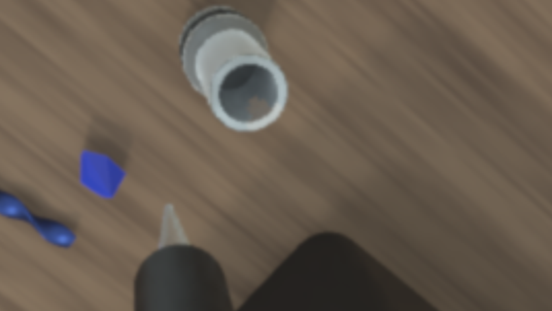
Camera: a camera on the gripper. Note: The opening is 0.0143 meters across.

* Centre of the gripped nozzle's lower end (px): (168,208)
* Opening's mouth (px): (248,93)
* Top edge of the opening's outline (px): (250,63)
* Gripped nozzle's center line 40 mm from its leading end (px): (179,285)
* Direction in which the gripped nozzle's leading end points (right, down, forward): [0.03, -0.34, 0.94]
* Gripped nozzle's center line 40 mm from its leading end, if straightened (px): (179,285)
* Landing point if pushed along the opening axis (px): (162,165)
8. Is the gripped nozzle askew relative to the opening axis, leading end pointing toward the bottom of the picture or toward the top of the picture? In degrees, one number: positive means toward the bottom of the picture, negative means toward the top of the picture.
0
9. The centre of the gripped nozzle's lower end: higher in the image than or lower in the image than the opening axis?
Lower
